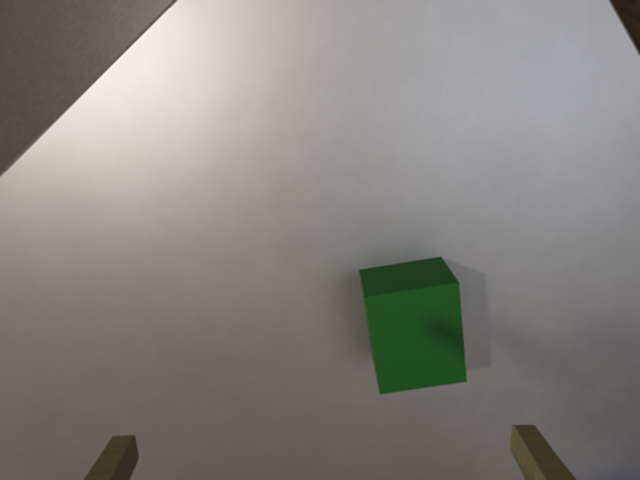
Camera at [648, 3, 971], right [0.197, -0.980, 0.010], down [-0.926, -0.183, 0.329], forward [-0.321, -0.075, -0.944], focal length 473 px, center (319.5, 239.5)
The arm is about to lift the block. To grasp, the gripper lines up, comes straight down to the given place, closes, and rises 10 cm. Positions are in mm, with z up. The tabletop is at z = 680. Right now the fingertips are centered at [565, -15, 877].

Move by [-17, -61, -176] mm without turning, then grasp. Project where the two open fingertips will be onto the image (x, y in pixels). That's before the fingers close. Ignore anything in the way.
[335, 271] and [483, 267]

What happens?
A finger catches its edge, and pushes it aside.

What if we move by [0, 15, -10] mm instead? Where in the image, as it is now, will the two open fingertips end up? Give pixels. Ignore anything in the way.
[91, 409] and [441, 400]
